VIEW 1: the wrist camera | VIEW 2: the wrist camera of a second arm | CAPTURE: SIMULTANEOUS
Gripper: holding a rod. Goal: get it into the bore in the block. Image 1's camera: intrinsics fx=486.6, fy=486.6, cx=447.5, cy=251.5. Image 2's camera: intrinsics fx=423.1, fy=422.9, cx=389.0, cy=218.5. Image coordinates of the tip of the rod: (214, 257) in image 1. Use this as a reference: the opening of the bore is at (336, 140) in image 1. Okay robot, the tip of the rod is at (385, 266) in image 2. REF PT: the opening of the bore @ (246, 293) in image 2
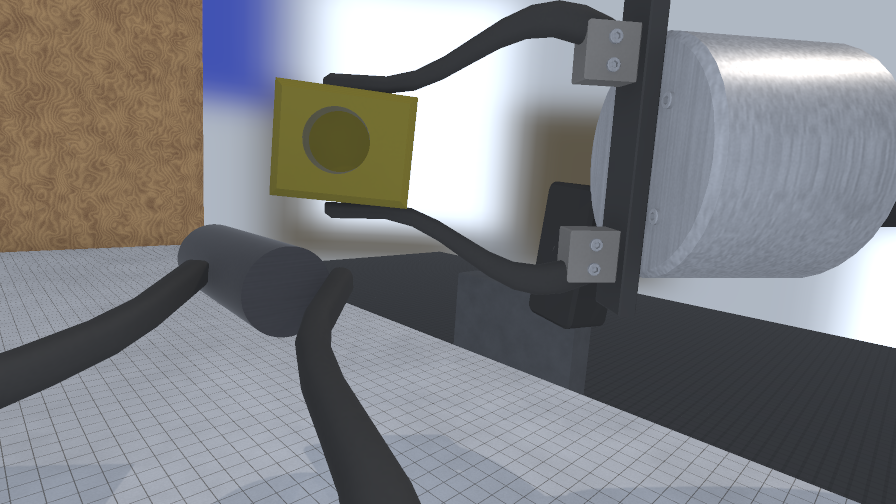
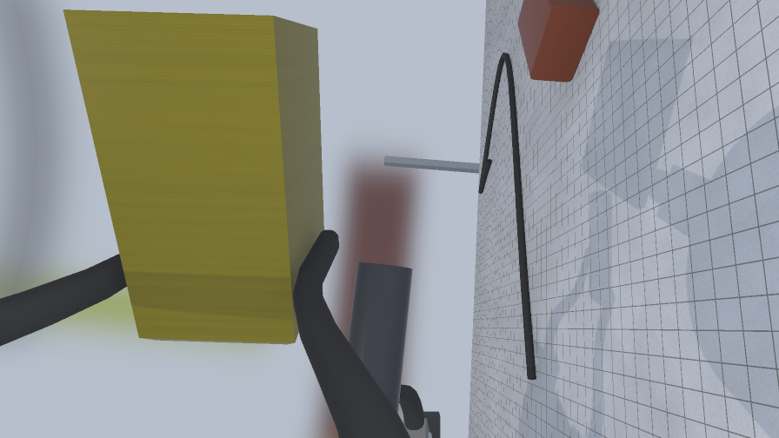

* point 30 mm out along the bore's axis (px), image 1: (327, 136)
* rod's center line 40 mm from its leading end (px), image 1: (274, 285)
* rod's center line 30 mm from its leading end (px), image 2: (373, 365)
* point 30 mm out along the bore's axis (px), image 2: (257, 388)
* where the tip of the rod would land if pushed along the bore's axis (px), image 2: (385, 248)
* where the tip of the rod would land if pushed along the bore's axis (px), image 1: (221, 252)
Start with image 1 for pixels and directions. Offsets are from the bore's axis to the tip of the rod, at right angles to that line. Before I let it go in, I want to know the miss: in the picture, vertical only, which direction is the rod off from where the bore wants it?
Down
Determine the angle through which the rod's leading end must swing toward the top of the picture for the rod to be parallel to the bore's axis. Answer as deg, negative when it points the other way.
1.1
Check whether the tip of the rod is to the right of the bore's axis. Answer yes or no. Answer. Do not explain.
no
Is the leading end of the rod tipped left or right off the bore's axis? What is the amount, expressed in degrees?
left, 31.7°
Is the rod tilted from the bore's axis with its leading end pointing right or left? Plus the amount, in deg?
left, 31.7°
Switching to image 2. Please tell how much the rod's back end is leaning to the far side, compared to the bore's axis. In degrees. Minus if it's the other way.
-30.3
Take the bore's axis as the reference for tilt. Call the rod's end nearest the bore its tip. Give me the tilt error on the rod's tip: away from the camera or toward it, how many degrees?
Away from the camera, 30.3°
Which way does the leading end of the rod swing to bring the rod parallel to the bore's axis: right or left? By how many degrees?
left, 9.8°
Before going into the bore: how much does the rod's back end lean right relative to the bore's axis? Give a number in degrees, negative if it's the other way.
-9.8
